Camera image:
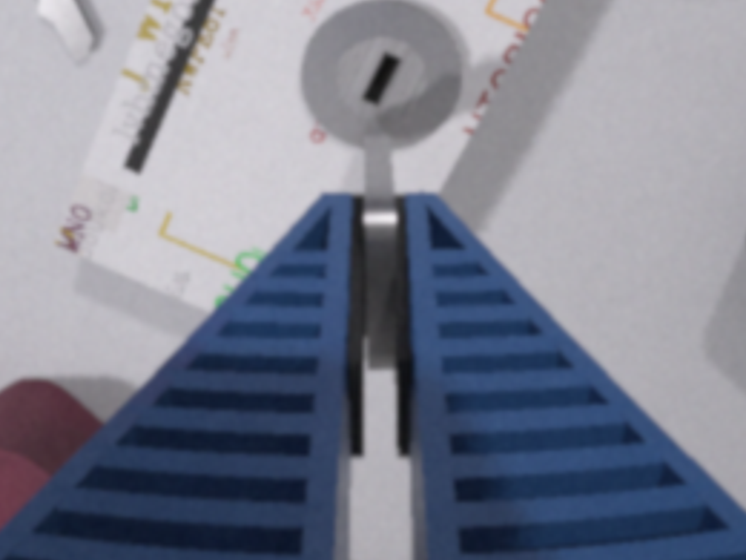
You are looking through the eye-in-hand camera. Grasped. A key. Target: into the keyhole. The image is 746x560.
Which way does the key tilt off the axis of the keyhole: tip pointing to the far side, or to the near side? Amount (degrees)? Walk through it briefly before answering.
If it were straight, the key would be seen about 26° from end-on
It's seen about 21° from end-on
Its back end leans 26 - 21 = 5° to the near side, so its tip points to the far side
=> 5° to the far side
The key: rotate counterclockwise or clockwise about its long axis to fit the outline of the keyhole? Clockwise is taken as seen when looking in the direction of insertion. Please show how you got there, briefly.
Across its tip, its midline runs from [366, 130] to [380, 130]
Matched to the keyhole, that would run from [366, 127] to [379, 133]
So it's rolled about 25° counterclockwise
=> Clockwise
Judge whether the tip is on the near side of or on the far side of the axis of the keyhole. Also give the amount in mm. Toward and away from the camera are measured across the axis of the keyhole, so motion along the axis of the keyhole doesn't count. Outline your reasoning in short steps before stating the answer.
Tip at [373, 130], keyhole at [381, 79]
Gap along the axis ≈ 2.1 mm
Pushed straight in, it lands at [373, 125]
Its miss has a component of 46.2 px to the far side
Scale that way ≈ 5.62 px/mm
Offset = 46.2 / 5.62 = 8.2 mm
=> 8.2 mm to the far side
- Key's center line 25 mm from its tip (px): [376, 194]
